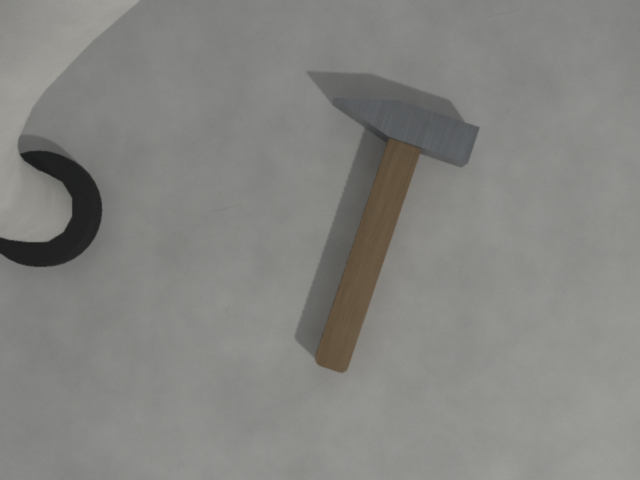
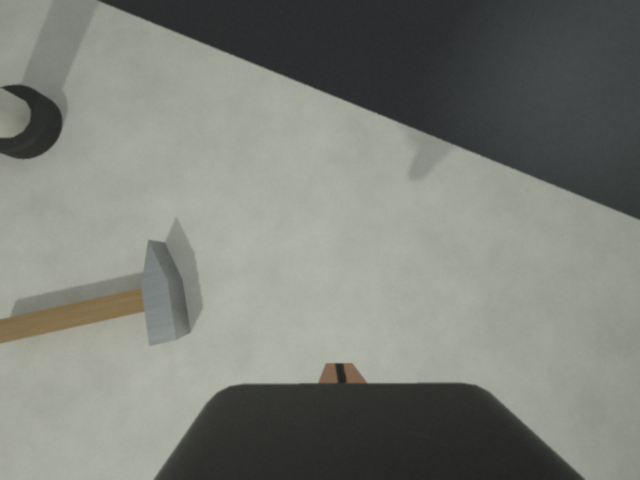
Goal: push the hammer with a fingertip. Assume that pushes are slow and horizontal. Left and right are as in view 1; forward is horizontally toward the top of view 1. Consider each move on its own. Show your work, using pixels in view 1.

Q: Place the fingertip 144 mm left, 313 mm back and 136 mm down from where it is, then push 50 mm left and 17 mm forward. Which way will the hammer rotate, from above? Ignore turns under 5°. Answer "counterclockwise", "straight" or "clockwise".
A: Center of mass: [410, 141]
Path: [380, 341] to [315, 319]
Looking along the push, its line passes 154 mm left of the center of mass.
Pushing on the left turns it clockwise.
Answer: clockwise

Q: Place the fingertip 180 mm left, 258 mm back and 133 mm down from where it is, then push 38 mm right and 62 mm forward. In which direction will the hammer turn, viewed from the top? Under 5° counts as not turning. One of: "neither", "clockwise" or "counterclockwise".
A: Center of mass: [410, 141]
Path: [333, 270] to [381, 190]
Looking along the push, its line passes 1 mm right of the center of mass.
The fingertip meets that side 78° from head-on, so it slides along it, and the force ends up right of the center of mass.
That turns it counterclockwise.
Answer: counterclockwise

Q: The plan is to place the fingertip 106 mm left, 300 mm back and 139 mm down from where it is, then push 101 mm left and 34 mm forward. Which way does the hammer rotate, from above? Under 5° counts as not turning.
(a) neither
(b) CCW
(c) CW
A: Center of mass: [410, 141]
Path: [428, 324] to [298, 280]
Looking along the push, its line passes 130 mm left of the center of mass.
Pushing on the left turns it clockwise.
Answer: c
